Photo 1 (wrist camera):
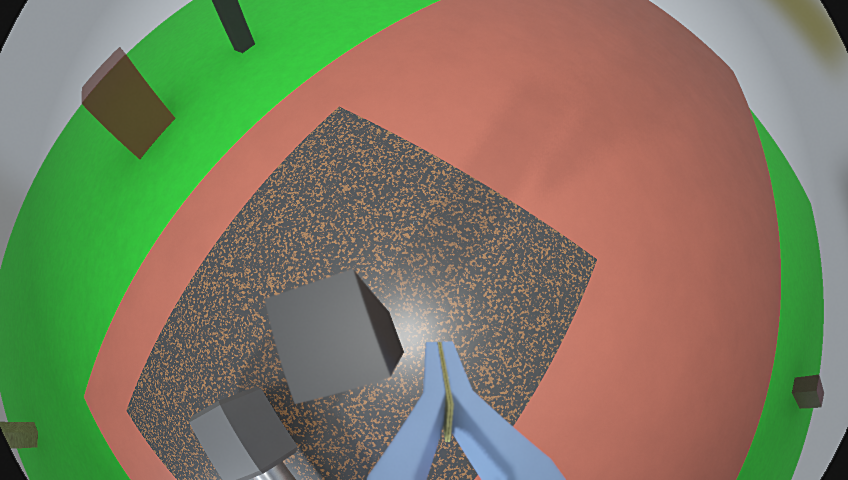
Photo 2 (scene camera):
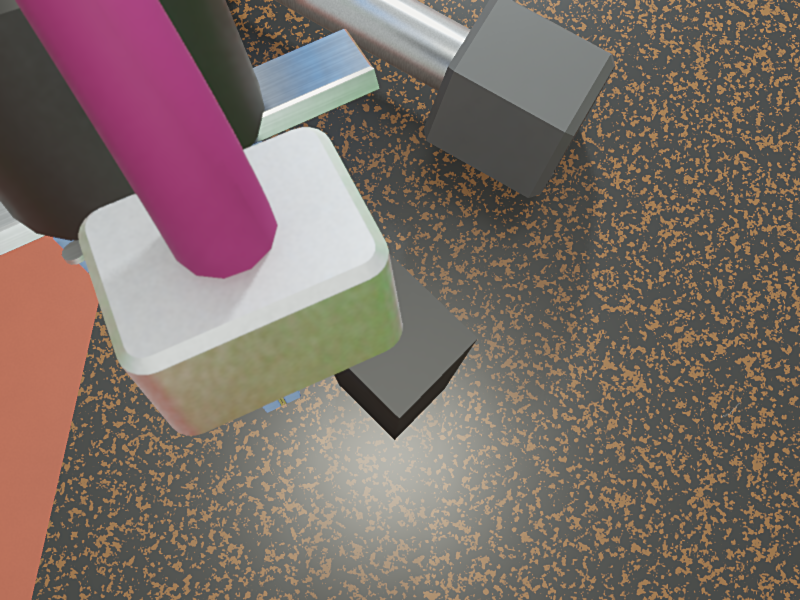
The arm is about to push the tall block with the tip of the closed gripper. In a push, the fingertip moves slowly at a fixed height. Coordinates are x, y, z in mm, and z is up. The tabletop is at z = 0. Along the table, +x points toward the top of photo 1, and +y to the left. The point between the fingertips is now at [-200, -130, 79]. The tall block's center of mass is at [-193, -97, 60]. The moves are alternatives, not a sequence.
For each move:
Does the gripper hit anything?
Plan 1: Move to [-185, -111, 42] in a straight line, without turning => Yes.
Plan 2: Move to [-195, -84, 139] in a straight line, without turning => Yes.
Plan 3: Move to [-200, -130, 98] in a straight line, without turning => No.
